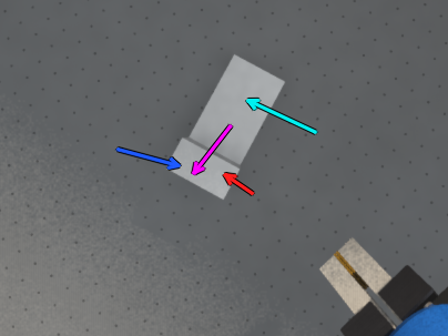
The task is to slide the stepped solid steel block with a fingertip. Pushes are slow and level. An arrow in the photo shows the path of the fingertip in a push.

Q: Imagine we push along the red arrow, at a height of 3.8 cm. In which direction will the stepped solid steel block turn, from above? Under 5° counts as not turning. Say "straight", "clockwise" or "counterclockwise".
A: clockwise
